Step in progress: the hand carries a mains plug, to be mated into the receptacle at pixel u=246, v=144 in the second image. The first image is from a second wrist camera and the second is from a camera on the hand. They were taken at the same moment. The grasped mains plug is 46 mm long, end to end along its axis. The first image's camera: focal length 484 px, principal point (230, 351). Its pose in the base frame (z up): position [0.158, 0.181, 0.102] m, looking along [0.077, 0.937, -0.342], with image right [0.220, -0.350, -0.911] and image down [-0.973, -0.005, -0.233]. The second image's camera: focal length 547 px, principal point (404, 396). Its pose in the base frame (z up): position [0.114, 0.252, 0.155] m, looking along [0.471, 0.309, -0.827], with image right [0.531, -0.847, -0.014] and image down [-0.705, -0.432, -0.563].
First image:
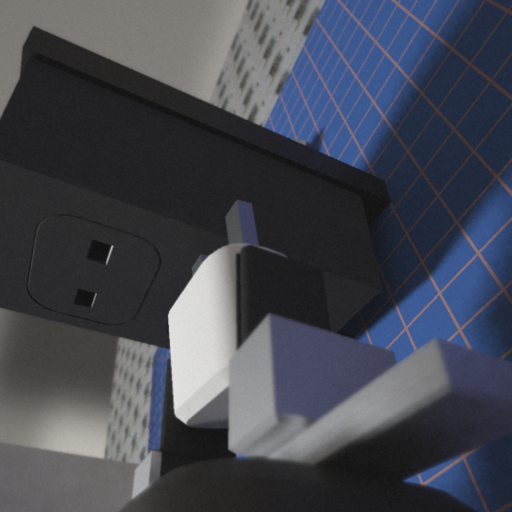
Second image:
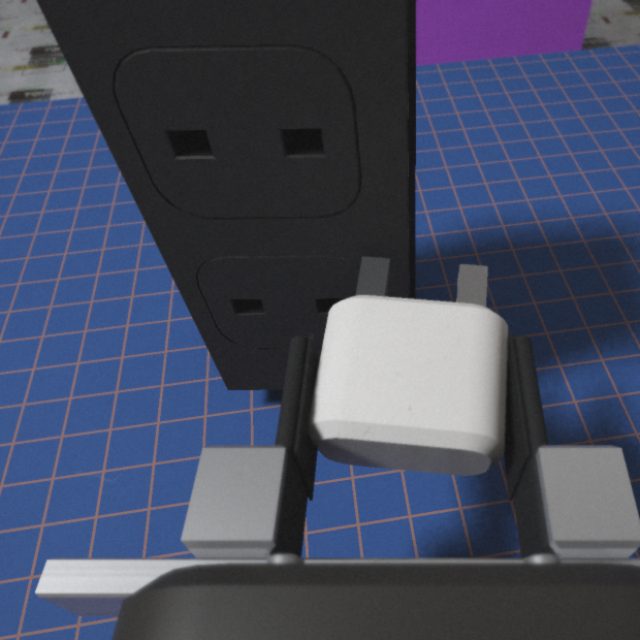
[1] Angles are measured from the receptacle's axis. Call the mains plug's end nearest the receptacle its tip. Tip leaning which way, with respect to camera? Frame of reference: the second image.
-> Toward the camera.
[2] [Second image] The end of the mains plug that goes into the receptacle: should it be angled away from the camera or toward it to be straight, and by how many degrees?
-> Away from the camera, 10.7°
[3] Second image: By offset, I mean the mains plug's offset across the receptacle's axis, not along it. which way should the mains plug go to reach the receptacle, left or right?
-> left
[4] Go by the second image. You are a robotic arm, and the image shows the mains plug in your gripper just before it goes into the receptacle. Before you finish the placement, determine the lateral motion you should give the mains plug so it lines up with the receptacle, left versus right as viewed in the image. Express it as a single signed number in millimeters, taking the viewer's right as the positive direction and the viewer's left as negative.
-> -39.2 mm
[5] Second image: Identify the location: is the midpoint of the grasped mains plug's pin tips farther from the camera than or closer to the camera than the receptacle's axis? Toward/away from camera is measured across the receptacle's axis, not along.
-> Farther
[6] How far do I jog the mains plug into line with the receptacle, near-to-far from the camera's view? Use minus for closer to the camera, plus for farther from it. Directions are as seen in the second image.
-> -19.5 mm
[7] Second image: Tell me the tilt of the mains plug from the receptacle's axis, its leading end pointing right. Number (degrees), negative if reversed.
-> 4.1
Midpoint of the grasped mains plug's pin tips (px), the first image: (219, 236)
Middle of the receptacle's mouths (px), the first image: (91, 276)
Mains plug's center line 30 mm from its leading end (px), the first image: (232, 340)
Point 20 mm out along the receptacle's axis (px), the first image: (80, 330)
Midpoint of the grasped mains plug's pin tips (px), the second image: (424, 265)
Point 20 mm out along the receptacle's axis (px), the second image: (227, 209)
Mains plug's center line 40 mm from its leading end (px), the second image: (406, 428)
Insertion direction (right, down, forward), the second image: [0.00, -0.83, 0.56]
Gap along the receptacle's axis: 5.2 mm
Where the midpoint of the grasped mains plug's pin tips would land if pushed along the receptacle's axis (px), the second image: (424, 249)
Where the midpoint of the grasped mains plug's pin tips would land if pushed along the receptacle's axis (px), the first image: (219, 222)
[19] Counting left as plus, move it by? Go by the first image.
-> 33.0 mm
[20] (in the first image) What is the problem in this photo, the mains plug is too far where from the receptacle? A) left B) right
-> B
